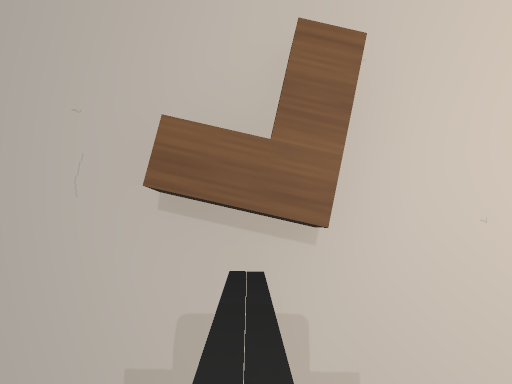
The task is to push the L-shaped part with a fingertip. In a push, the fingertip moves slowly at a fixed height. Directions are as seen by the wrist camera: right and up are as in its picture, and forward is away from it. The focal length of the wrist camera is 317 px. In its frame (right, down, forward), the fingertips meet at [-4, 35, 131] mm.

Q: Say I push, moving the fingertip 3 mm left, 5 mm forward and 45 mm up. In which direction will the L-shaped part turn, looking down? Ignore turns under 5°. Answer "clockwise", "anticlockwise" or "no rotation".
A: clockwise

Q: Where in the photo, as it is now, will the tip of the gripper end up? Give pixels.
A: [239, 168]

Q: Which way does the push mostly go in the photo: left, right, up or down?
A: up

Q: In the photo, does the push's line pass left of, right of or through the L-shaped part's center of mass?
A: Left of it
